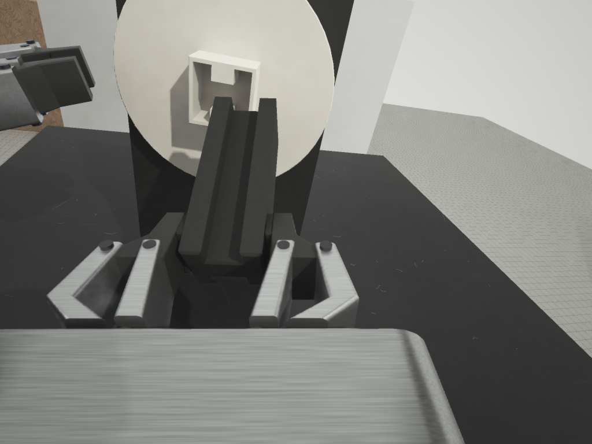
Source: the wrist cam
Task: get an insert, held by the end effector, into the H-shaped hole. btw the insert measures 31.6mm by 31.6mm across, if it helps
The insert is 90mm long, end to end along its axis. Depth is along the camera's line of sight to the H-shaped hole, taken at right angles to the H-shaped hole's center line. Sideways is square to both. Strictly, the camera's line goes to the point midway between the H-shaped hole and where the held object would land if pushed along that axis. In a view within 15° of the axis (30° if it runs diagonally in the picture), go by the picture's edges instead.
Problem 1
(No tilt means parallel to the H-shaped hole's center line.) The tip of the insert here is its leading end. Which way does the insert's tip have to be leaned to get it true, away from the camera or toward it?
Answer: Away

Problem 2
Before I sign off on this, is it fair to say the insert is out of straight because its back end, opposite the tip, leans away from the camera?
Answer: Yes

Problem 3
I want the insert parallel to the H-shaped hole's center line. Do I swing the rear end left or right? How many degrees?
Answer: left, 11°

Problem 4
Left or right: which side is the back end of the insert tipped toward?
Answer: Right

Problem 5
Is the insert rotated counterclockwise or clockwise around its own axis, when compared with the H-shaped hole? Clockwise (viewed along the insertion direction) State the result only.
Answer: counterclockwise

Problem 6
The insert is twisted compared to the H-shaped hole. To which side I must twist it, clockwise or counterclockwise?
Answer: Clockwise

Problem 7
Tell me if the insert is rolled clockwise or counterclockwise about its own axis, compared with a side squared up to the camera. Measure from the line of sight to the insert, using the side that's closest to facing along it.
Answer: counterclockwise

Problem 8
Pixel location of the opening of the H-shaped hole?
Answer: (221, 97)

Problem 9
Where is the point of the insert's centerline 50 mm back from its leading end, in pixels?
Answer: (238, 193)

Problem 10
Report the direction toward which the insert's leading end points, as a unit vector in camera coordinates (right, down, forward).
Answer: [0.03, -0.86, 0.52]

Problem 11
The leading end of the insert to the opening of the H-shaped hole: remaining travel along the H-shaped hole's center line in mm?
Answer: 20 mm

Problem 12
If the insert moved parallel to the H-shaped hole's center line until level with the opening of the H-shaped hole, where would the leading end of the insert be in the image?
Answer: (252, 110)

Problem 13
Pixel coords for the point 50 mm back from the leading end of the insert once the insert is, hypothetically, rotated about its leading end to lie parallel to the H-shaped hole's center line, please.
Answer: (237, 154)
